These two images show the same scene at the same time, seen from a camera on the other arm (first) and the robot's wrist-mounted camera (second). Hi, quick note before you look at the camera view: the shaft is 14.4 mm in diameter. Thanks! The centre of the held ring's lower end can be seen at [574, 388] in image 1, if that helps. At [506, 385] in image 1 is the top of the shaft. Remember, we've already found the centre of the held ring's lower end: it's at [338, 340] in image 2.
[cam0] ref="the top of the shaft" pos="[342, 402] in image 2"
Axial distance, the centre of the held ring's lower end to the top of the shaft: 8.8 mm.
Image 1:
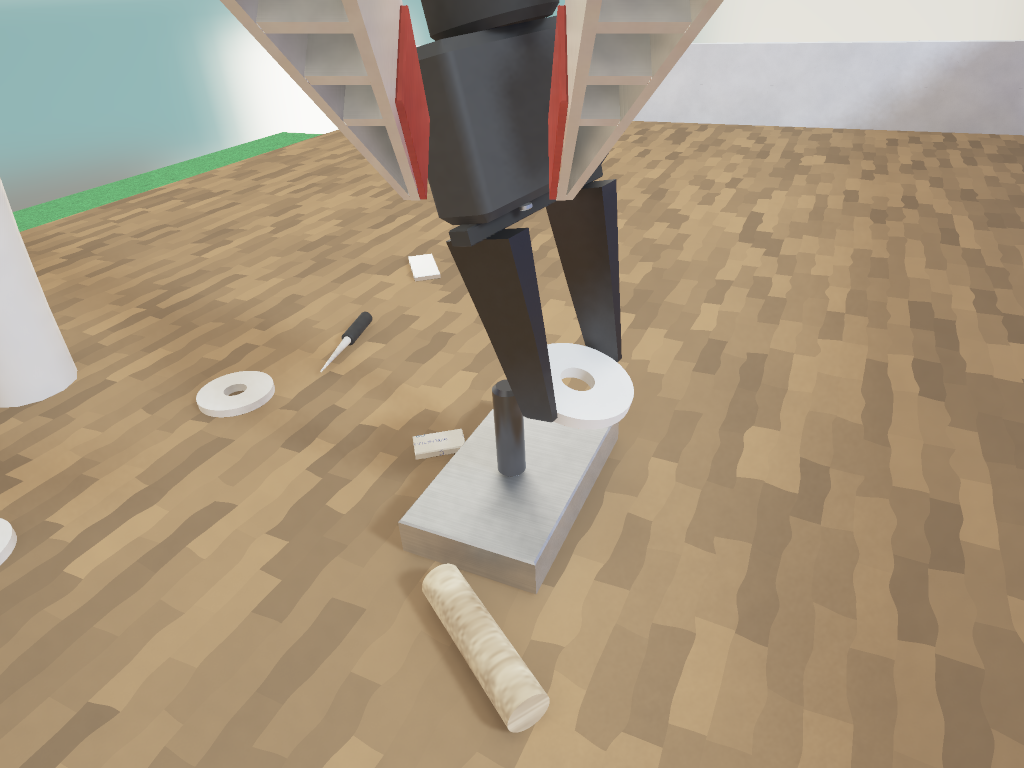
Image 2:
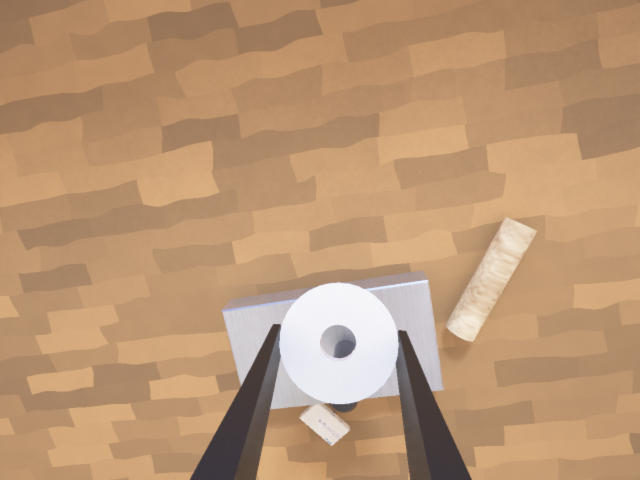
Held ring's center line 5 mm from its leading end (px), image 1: [577, 380]
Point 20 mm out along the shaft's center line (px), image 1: [504, 347]
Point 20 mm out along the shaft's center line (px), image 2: [340, 431]
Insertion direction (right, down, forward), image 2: [0.09, -0.21, 0.97]
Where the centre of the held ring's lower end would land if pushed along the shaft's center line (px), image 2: [339, 331]
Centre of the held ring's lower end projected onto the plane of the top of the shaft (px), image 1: [574, 405]
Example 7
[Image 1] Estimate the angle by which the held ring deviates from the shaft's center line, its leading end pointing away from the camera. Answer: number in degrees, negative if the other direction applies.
9
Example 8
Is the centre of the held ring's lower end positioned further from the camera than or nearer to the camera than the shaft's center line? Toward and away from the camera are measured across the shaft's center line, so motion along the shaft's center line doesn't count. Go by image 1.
Nearer
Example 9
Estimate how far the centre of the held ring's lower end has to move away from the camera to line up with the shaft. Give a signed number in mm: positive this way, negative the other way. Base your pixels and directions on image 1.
19
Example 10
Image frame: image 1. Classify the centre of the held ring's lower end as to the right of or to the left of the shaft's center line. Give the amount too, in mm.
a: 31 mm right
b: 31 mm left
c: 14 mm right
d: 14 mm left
a
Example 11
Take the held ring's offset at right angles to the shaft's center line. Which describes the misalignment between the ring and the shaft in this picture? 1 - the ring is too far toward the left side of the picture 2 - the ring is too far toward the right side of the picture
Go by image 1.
2
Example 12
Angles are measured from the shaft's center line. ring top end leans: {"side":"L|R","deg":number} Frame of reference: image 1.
{"side":"R","deg":13}
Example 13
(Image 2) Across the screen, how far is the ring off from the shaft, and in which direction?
4 mm to the left
